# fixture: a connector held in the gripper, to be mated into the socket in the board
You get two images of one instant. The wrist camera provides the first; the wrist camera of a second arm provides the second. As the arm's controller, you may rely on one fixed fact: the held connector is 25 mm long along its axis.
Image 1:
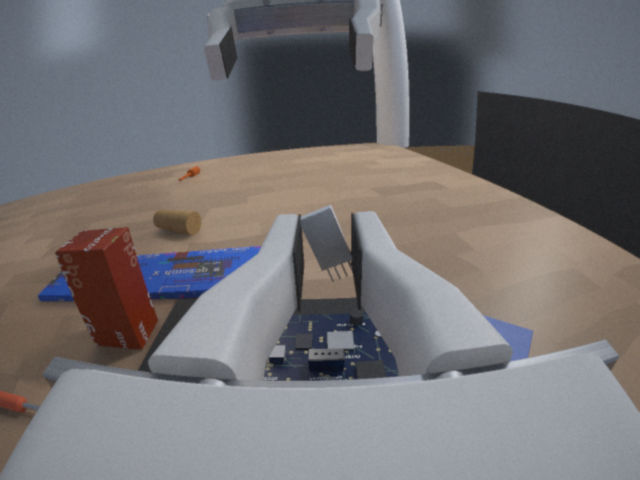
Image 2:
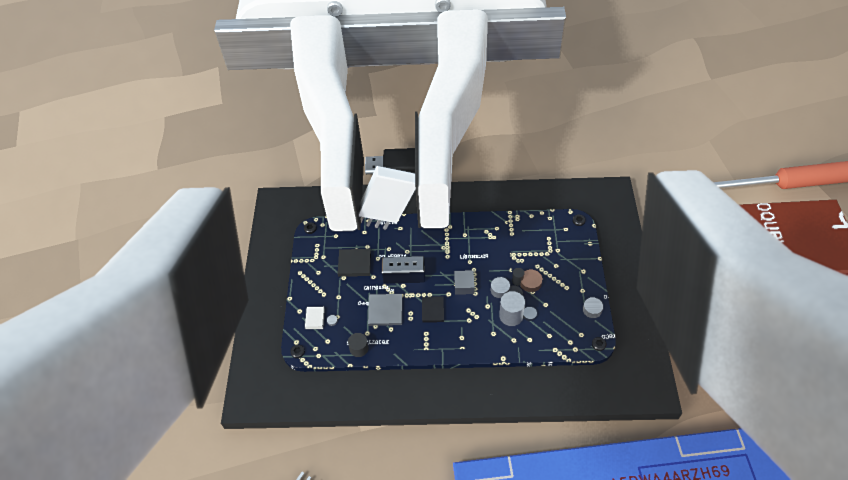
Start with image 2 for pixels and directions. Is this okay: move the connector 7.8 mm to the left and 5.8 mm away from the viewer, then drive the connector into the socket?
Not yet. That move goes the wrong way. Swing the connector's upper end 20° to the left and 6° away from the viewer, pivoting on its bottom. Move the connector 7.8 mm to the right and 5.8 mm away from the viewer. Then push it straight in.
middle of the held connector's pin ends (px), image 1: [343, 277]
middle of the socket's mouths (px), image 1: [326, 353]
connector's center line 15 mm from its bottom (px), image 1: [327, 240]
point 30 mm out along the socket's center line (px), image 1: [323, 289]
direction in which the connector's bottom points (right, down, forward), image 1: [0.39, 0.85, 0.35]
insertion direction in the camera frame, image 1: [0.04, 0.90, 0.44]
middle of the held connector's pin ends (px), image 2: [372, 225]
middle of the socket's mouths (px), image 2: [403, 263]
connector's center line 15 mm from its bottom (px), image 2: [386, 197]
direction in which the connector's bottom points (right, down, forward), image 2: [-0.32, 0.51, 0.80]
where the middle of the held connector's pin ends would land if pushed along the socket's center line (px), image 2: [381, 281]
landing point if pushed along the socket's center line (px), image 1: [343, 341]
